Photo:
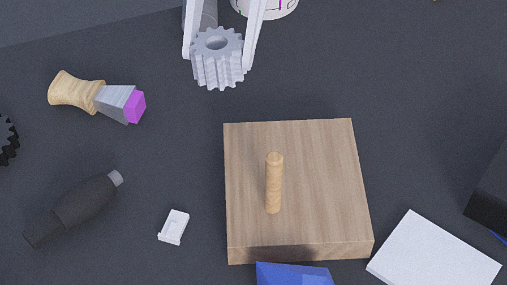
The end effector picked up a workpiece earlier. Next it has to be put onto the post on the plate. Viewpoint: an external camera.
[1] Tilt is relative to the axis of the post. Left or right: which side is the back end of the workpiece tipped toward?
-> Left

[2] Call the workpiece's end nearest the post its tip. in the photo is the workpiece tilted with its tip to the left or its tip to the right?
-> right

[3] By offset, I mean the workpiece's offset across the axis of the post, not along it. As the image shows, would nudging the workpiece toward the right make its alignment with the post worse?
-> No

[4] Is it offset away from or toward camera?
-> Away

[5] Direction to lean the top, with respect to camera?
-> Toward the camera.

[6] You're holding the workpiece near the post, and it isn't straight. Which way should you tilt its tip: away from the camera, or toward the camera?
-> away
